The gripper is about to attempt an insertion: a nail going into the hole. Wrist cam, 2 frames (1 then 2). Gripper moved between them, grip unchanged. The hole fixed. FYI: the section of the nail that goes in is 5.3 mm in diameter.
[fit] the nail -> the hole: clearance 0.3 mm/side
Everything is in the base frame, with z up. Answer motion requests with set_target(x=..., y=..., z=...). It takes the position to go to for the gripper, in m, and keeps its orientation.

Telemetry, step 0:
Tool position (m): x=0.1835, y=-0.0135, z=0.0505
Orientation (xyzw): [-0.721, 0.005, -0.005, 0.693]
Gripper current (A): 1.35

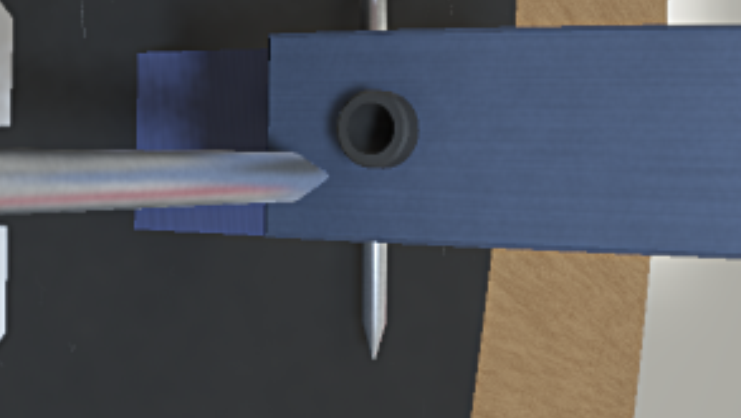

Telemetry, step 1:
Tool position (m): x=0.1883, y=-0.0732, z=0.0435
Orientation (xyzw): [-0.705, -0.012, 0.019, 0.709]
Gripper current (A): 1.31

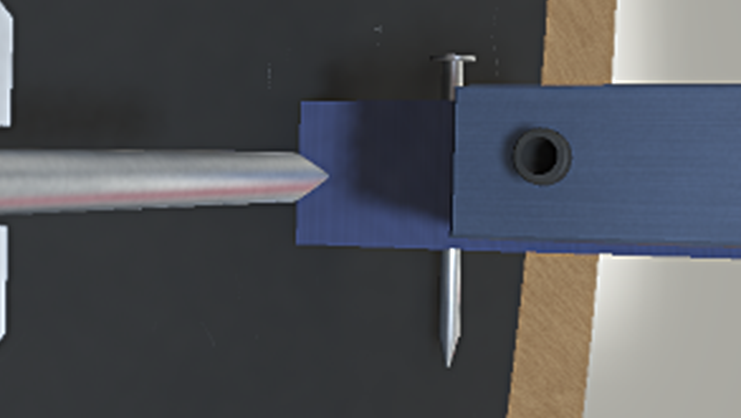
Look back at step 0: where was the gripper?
x=0.1835, y=-0.0135, z=0.0505

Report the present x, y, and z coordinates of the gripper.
x=0.1883, y=-0.0732, z=0.0435

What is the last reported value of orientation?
[-0.705, -0.012, 0.019, 0.709]
